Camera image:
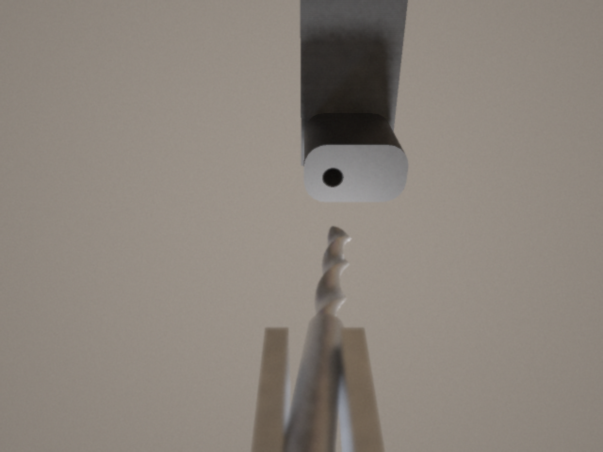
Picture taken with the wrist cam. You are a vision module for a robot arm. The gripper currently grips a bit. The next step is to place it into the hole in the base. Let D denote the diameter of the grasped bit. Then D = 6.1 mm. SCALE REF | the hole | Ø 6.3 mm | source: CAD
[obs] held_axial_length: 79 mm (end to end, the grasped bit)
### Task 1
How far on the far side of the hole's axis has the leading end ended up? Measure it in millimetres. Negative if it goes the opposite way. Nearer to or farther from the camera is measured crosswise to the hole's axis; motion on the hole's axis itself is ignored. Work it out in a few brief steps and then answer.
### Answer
Leading end at (339, 233), hole at (332, 177)
Gap along the axis ≈ 29.9 mm
Pushed straight in, it lands at (333, 184)
Its miss has a component of 6.9 px farther from the camera
Scale that way ≈ 2.79 px/mm
Offset = 6.9 / 2.79 = 2.5 mm
Answer: +2.5
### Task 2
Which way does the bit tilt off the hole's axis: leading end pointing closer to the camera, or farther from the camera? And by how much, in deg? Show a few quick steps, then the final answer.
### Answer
If it were straight, the bit would be seen about 33° from end-on
It's seen about 22° from end-on
Its tail end leans 33 - 22 = 11° closer to the camera, so its leading end points farther from the camera
Answer: 11° farther
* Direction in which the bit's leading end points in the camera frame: [0.13, -0.34, 0.93]
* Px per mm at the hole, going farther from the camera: 2.8
